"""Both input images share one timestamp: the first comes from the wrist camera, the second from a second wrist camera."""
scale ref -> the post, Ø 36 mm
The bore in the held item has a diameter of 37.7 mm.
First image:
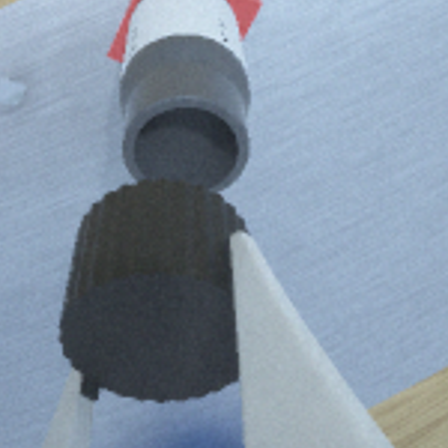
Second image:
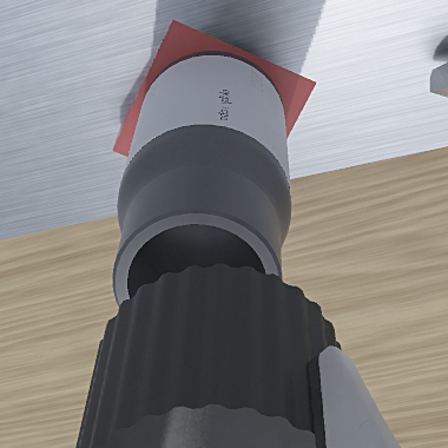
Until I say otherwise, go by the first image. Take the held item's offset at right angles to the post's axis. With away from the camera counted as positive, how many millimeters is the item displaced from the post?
6 mm
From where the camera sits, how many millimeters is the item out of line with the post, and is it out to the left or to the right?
6 mm, to the left
